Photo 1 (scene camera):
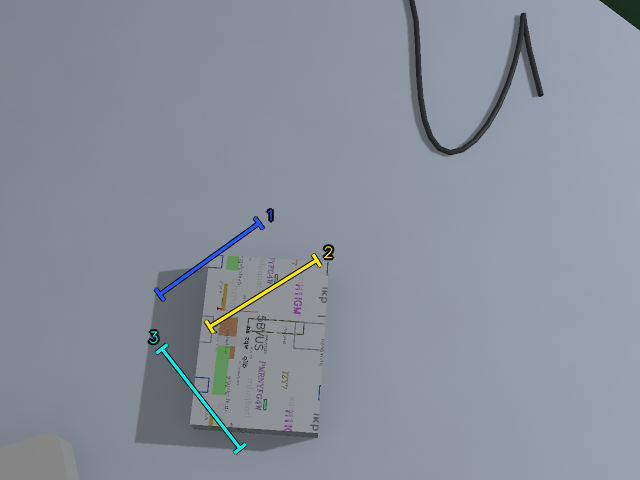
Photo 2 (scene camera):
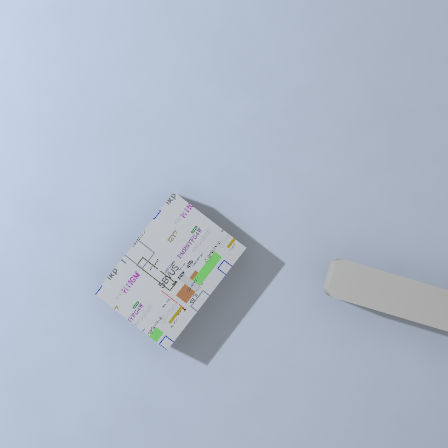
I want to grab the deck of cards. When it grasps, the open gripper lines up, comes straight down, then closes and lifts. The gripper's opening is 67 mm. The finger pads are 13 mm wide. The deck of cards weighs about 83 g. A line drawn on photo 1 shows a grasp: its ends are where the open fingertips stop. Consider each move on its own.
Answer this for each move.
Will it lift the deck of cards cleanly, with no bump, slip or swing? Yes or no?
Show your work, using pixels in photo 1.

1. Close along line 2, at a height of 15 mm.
Open fingertips: (209, 326) and (316, 260)
Way in: a finger hits the deck of cards at (326, 268).
Answer: No

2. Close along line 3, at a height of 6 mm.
Open fingertips: (161, 348) and (240, 448)
Way in: clear.
The fingers overlap it by 12 mm from their tips.
They meet a corner or a slope.
That's too steep for friction to hold.
Answer: No
